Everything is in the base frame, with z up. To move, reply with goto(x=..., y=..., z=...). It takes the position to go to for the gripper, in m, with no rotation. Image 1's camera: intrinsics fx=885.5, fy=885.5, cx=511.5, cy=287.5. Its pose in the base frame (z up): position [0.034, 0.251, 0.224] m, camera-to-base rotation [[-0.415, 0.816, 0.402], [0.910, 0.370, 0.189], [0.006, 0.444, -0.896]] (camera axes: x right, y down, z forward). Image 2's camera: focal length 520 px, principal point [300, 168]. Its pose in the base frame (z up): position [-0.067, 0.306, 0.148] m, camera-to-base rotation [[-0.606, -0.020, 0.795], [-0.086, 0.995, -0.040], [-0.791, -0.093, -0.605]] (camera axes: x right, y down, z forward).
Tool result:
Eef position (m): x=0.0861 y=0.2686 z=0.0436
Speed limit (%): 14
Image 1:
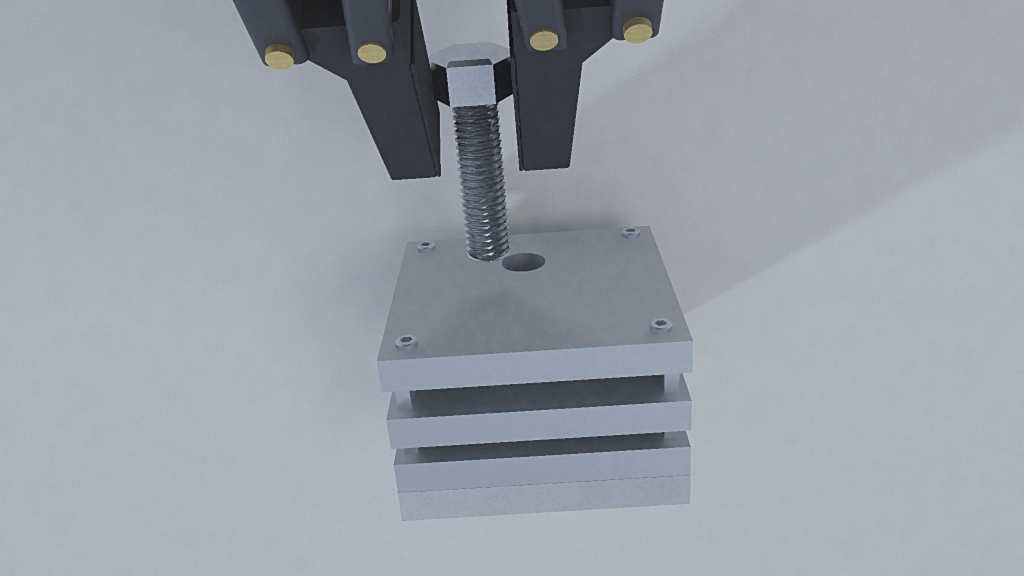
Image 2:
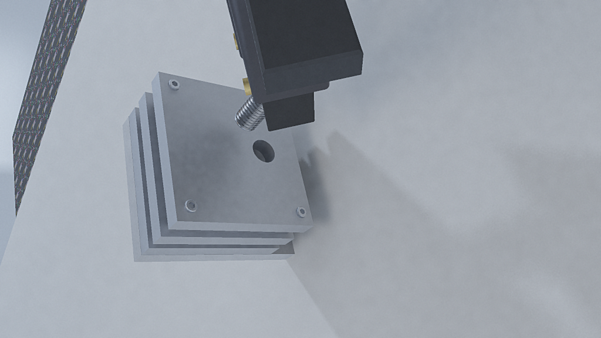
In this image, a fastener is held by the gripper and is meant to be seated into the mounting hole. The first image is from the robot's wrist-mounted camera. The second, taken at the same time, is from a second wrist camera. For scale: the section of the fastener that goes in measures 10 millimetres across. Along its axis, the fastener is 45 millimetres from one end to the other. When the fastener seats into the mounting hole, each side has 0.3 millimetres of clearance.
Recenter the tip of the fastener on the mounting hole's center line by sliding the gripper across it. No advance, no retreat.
goto(x=0.0825, y=0.2751, z=0.0314)
